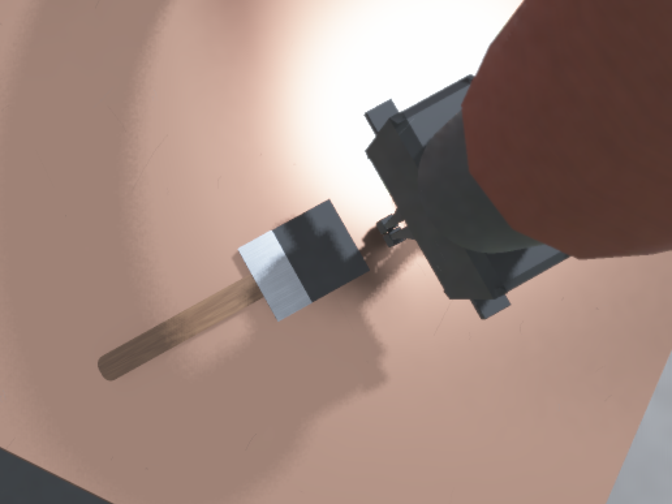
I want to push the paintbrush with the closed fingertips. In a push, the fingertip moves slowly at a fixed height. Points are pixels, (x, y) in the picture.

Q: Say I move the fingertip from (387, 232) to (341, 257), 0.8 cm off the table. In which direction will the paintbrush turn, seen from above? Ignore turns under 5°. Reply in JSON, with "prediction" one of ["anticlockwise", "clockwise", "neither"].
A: {"prediction": "neither"}
